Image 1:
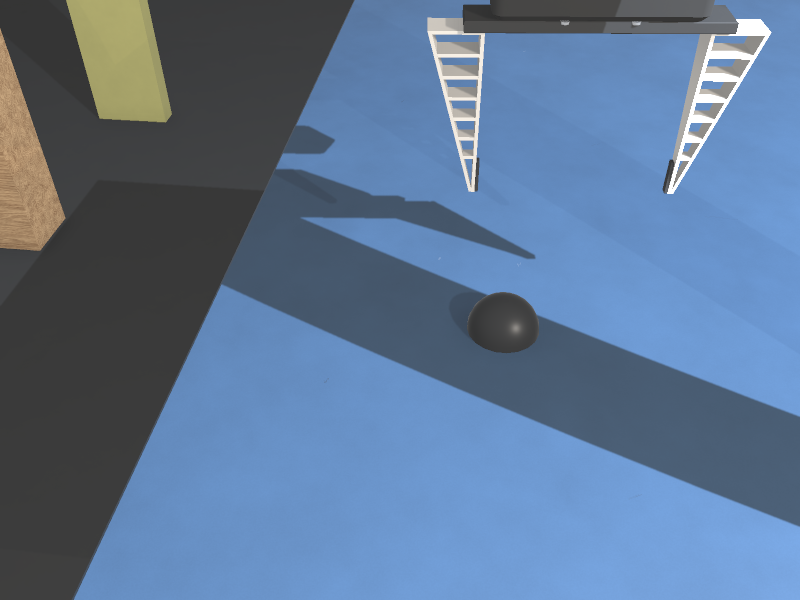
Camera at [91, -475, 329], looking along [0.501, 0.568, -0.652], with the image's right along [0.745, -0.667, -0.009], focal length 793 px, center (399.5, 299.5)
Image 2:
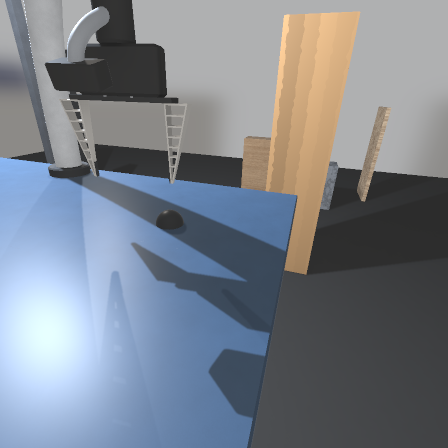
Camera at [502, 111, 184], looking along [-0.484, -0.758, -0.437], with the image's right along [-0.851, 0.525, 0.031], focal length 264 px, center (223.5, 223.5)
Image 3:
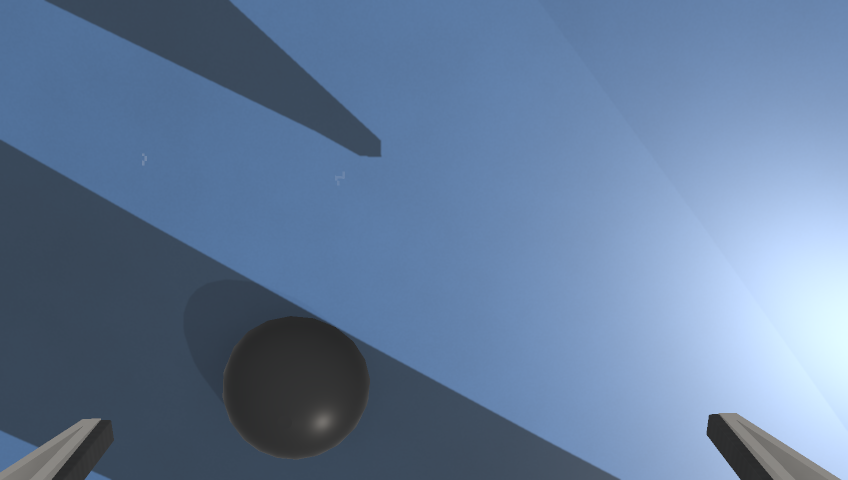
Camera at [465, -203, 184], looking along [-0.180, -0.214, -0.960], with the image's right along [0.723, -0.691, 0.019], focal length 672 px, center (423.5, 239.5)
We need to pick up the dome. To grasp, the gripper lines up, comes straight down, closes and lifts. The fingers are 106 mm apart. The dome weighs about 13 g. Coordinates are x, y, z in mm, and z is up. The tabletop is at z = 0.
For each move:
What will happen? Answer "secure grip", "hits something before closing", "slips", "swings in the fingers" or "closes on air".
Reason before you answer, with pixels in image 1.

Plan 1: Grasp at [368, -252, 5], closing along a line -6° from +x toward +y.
Open fingertips: [431, 362] and [565, 292]
Their height above the table: 5 mm
Way in: clear.
The fingers overlap it by 17 mm from their tips.
Width at the pads: 42 mm
Once gripped, the pads press on it about 15° from head-on.
Weight: about 13 g
Center of mass: [503, 317], 2 mm horizontally from the middle of where it's gripped
The pads can hold that.
Answer: secure grip
